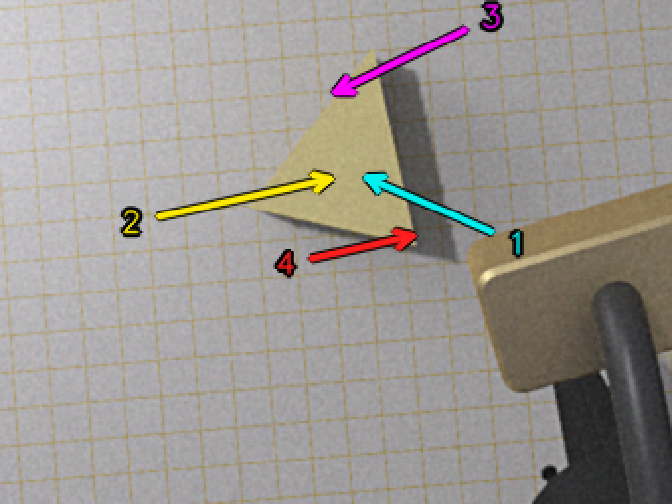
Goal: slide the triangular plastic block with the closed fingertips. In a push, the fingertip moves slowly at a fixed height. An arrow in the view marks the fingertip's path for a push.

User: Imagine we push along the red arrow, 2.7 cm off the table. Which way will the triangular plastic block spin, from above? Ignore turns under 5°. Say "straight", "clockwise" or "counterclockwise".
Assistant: counterclockwise

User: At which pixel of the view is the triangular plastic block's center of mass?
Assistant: (347, 169)

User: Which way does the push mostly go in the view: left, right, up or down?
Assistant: right

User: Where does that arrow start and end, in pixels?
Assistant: From (312, 258) to (412, 236)
